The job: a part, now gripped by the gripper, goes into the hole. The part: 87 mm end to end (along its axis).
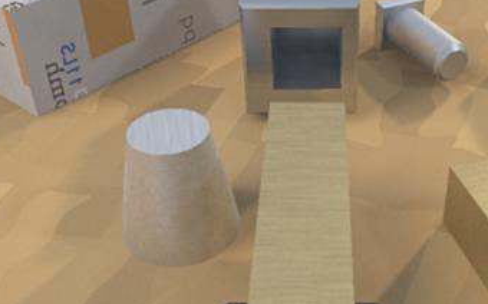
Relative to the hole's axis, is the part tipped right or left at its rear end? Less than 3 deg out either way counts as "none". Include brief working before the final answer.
Tip at (307, 132)
50 mm back along its center line: (304, 250)
If it were straight, that would be at (306, 251)
The difference has a component of 2.0 px left
At about 4.24 px/mm, that's 2.0 / 4.24 = 0.5 mm
Its rear end leans asin(0.5 / 50) = 1° that way, so its tip points right
So: none

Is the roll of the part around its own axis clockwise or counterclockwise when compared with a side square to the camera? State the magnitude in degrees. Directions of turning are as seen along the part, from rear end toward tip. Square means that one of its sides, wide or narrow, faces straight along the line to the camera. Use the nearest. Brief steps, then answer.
Across its tip, its midline runs from (273, 132) to (341, 132)
Square to the camera, that would run from (273, 131) to (341, 133)
So it's rolled about 2° counterclockwise
So: 2 deg counterclockwise

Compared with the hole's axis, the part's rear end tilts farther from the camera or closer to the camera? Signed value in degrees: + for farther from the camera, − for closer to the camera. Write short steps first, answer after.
If it were straight, the part would be seen about 34° from end-on
It's seen about 34° from end-on
Its rear end leans 34 - 34 = 0°
So: 0
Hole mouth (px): (306, 59)
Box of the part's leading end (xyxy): [272, 103, 342, 159]
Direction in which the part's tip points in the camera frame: [0.00, -0.59, 0.81]
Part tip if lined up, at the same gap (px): (305, 132)
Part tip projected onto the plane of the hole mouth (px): (308, 58)
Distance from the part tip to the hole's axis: 0.6 mm
